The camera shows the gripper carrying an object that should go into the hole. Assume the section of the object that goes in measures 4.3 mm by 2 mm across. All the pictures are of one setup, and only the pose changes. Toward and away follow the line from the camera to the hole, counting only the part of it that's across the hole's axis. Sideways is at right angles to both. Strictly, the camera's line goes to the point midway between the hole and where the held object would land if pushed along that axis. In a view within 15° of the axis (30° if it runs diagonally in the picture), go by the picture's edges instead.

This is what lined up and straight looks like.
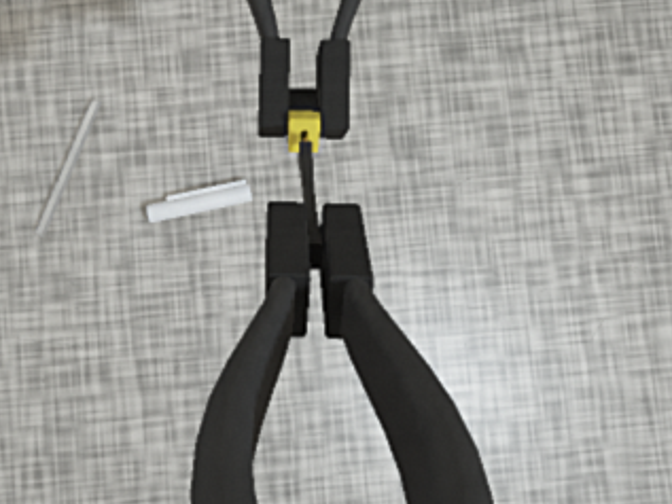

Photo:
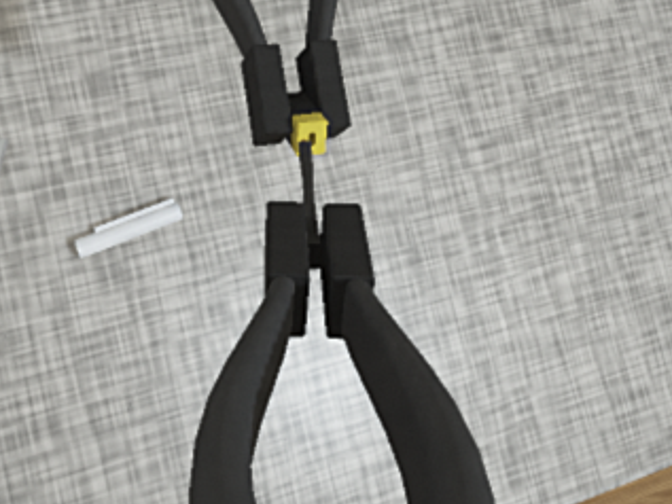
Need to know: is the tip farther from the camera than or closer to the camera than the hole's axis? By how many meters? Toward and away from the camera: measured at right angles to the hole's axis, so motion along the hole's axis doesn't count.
Closer, 0.0024 m
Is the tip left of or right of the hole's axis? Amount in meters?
Left, 0.0028 m
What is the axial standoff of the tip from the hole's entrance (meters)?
0.0036 m
